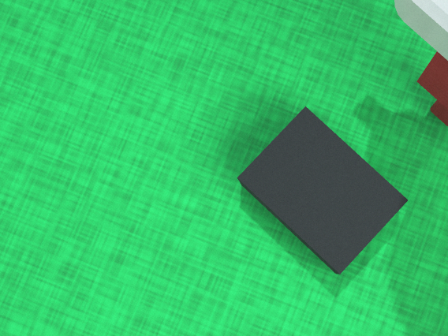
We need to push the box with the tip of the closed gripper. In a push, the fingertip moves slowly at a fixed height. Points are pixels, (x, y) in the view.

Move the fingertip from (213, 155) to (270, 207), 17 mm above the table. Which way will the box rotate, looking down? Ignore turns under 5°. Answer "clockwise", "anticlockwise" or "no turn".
anticlockwise
